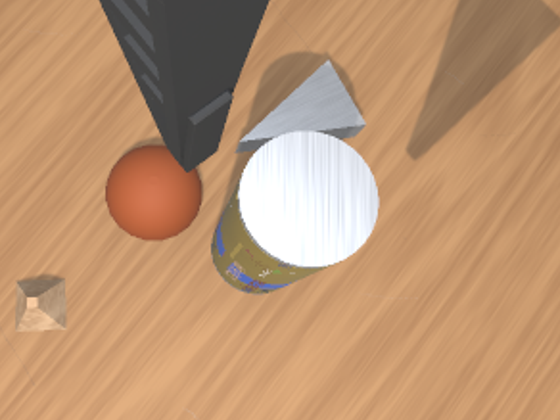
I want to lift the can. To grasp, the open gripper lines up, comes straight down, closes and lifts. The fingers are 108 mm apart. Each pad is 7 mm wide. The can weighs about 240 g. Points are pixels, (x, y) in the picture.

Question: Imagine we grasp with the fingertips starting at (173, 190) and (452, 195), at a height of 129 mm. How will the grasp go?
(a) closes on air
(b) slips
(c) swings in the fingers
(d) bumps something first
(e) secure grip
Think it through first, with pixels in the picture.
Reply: Way in: clear.
The fingers overlap it by 5 mm from their tips.
Width at the pads: 52 mm
Once gripped, the pads press on it head-on.
Weight: about 240 g
Center of mass: (276, 228), 3 mm horizontally from the middle of where it's gripped
The pads can hold that.
Answer: e
